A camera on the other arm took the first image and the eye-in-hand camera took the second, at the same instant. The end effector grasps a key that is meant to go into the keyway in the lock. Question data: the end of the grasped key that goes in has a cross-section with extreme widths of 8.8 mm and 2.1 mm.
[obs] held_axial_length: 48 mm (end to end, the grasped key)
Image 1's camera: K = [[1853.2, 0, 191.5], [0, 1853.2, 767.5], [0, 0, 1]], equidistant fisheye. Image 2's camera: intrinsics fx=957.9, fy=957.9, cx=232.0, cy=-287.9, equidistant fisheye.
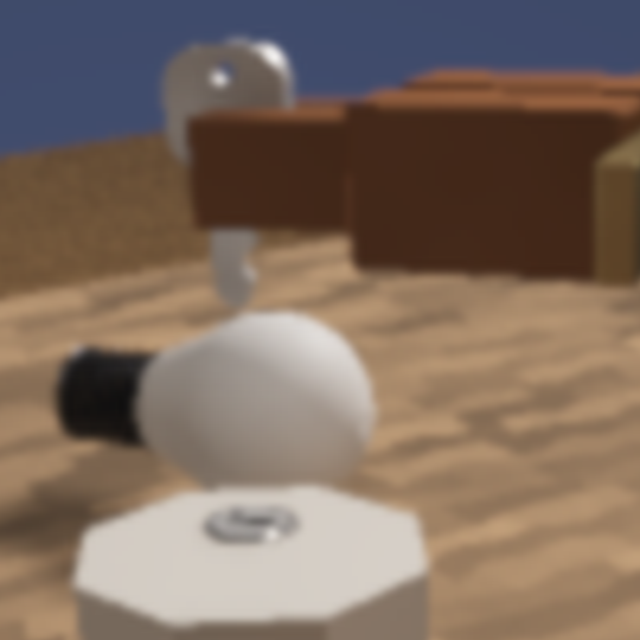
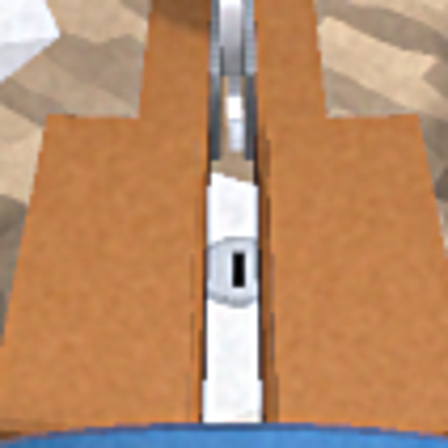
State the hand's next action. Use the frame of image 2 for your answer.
It's lined up and straight, so push it straight in.
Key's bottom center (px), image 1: [240, 307]
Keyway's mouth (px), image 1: [251, 520]
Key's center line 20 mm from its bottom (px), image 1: [233, 198]
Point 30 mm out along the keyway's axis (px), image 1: [242, 367]
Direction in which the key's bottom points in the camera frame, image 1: [0.06, 0.87, 0.48]
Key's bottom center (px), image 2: [236, 144]
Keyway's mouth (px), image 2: [239, 269]
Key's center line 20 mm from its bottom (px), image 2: [234, 65]
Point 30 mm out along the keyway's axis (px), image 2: [236, 182]
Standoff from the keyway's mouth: 41.3 mm
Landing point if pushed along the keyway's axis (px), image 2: [240, 269]
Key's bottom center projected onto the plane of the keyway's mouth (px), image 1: [251, 520]
